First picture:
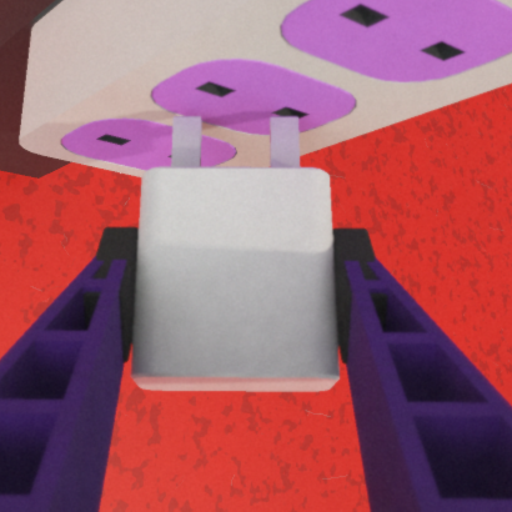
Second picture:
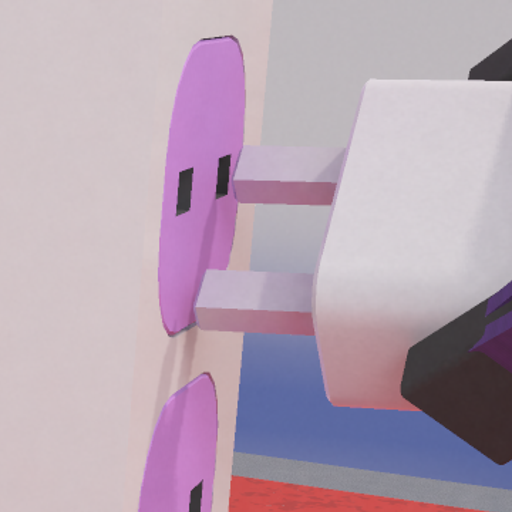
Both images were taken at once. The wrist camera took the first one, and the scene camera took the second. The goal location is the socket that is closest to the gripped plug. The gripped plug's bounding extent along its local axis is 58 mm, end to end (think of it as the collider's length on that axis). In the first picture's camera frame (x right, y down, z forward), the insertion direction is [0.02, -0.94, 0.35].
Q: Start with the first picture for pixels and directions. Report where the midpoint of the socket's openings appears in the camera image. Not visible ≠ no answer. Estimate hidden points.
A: (254, 102)
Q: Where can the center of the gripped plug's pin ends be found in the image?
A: (235, 118)
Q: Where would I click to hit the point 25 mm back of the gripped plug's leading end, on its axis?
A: (235, 223)
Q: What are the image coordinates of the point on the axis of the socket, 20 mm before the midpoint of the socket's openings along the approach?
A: (254, 187)
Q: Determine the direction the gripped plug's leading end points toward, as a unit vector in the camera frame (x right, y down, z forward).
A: [0.01, -0.90, 0.43]
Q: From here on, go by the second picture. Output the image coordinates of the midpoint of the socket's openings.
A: (204, 183)
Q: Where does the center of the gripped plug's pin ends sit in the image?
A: (218, 235)
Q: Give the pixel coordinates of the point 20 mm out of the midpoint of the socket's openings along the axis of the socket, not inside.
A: (366, 199)
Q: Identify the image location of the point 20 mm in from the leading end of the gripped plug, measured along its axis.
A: (380, 241)
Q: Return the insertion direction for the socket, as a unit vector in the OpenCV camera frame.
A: [-0.95, -0.12, 0.28]
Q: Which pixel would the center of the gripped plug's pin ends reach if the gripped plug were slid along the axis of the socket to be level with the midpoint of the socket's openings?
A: (199, 233)
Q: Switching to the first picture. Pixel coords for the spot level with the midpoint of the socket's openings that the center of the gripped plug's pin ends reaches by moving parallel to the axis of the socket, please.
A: (235, 109)
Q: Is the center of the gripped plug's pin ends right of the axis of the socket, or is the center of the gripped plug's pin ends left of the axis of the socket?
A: left
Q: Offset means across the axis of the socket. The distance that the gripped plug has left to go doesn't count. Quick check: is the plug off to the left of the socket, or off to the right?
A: It's off to the left.
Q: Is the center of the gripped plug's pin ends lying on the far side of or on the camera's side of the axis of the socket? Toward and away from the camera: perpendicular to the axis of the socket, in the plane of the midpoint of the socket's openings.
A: far side
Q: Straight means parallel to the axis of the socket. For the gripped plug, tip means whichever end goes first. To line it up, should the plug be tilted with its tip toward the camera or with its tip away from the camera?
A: Tilt it 5.0° with its tip toward the camera.
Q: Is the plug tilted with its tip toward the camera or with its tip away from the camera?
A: It's tilted 5.0° with its tip away from the camera.
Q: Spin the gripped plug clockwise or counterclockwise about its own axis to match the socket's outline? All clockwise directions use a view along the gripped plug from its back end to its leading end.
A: clockwise
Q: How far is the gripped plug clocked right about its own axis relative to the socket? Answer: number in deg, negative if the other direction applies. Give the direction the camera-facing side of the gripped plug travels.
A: -38.8
